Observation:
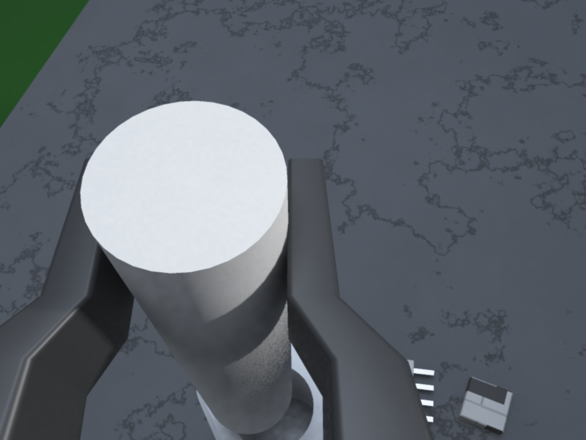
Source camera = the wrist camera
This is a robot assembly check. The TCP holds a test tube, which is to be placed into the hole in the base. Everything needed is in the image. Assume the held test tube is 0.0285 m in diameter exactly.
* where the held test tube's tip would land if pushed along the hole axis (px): (256, 399)
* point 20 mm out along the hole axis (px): (263, 393)
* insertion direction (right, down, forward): [0.09, 0.49, 0.86]

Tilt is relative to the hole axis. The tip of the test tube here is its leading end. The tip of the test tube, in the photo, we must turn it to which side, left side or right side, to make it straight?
right

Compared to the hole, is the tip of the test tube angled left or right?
Left.
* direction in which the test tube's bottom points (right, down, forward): [0.00, 0.50, 0.87]
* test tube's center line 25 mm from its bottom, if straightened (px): (236, 370)
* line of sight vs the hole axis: 14°
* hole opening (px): (271, 406)

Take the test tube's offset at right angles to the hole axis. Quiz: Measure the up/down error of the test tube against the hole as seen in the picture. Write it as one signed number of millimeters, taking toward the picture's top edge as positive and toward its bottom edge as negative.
+2.4 mm
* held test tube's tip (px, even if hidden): (249, 389)

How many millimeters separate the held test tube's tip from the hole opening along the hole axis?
Can't tell exactly when looking along the axis: probably 5 to 27 mm. A look from the side would help.
